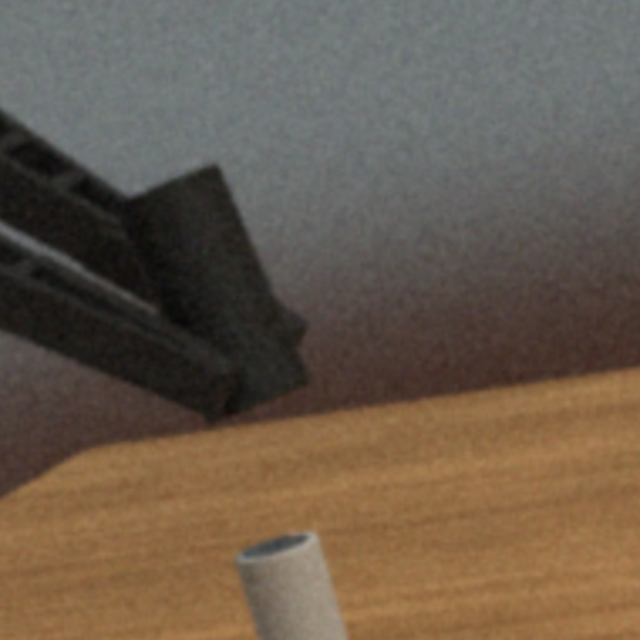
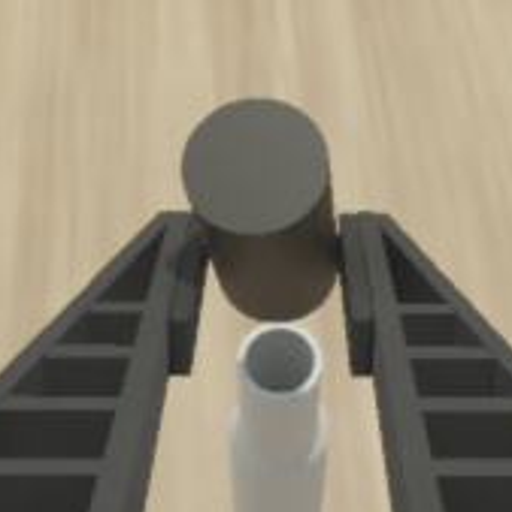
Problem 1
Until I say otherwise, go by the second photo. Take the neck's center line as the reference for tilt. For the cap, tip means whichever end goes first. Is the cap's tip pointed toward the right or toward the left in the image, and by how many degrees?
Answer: Toward the right, 4°
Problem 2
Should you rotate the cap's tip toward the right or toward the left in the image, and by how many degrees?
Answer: Toward the left, 4°
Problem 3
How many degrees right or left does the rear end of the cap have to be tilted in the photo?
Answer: 4° right.
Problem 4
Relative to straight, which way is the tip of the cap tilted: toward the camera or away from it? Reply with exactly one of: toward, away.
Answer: away
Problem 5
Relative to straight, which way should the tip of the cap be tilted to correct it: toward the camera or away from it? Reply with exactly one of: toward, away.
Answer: toward
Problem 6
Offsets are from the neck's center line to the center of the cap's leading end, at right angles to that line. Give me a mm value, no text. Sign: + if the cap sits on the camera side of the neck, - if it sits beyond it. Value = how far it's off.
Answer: -3.4
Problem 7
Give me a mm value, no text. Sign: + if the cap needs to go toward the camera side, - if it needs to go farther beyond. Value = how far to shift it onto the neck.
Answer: 3.4
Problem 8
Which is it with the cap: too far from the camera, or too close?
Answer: Too far from the camera, 3.4 mm.
